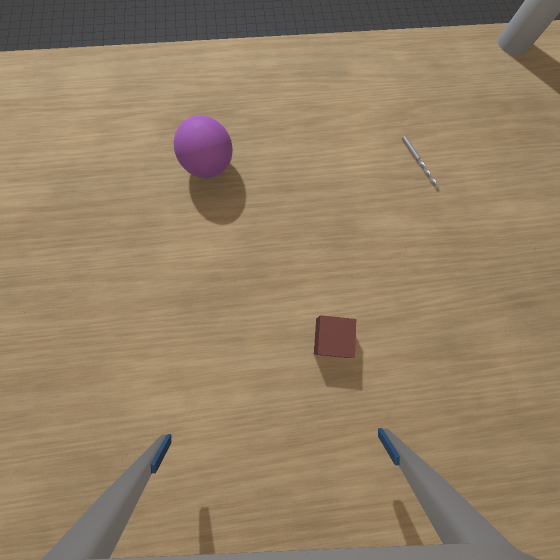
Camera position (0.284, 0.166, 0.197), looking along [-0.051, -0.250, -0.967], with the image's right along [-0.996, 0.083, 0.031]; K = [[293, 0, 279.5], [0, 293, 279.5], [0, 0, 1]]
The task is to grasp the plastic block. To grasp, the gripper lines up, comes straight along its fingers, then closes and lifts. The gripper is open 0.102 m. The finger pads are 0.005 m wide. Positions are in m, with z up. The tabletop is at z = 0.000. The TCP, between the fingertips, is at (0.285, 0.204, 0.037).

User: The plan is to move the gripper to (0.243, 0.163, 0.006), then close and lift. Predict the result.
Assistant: It's held firmly, and lifts cleanly.

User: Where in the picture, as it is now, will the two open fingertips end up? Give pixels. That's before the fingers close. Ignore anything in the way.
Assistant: (254, 347) and (413, 344)

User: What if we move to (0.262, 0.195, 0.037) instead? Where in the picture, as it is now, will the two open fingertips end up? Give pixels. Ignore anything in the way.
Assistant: (218, 413) and (418, 408)

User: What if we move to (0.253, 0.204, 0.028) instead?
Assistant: (237, 427) and (428, 422)

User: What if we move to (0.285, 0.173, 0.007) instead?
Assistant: (187, 369) and (352, 365)

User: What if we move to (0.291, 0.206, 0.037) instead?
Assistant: (157, 445) and (365, 439)
